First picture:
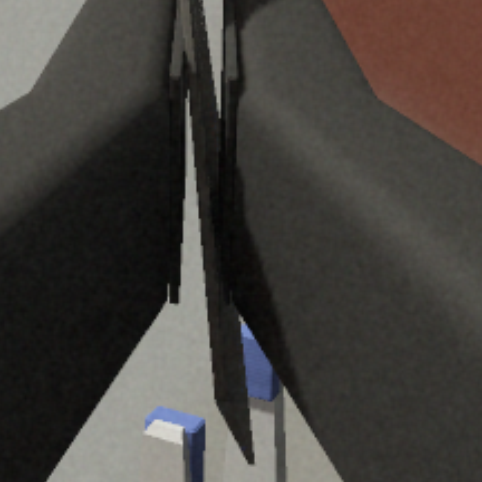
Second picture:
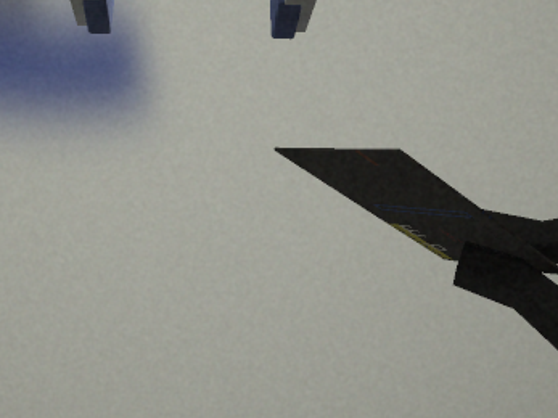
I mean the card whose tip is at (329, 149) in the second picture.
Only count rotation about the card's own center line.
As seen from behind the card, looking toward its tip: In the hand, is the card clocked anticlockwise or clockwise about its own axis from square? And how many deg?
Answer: 6° anticlockwise
